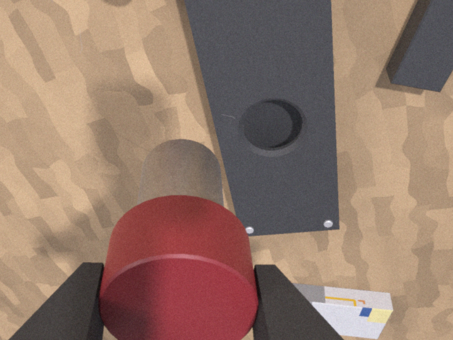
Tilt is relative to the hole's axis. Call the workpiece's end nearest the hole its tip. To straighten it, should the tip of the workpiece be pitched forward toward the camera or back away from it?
The tip should be pitched forward toward the camera.
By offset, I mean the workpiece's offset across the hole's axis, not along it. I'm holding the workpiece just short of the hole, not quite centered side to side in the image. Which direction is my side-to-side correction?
Rightward.
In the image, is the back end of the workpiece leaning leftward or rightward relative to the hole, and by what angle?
Rightward, 7°
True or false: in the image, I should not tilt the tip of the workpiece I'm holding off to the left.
True
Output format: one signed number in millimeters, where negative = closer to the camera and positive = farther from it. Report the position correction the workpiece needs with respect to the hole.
36.2
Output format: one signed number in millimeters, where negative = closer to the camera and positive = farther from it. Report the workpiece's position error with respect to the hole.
-36.2
